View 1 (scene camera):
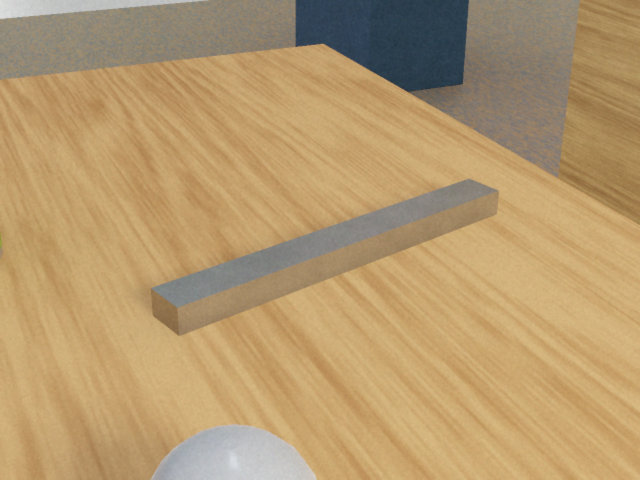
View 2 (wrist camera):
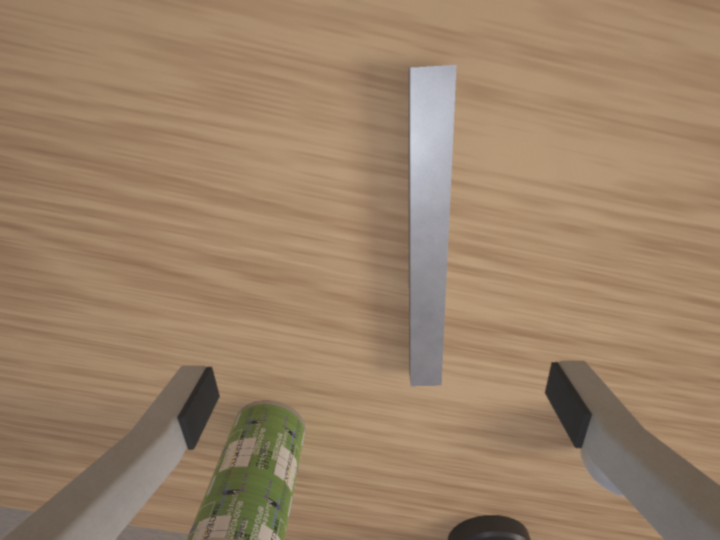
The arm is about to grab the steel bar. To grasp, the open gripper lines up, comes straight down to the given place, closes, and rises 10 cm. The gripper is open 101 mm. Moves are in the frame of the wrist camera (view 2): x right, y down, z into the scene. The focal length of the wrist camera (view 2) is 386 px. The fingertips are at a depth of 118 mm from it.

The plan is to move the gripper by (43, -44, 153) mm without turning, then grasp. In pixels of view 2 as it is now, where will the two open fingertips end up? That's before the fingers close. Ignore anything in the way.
(357, 256) and (502, 252)

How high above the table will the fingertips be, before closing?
10 mm

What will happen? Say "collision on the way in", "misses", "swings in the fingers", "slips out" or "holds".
holds
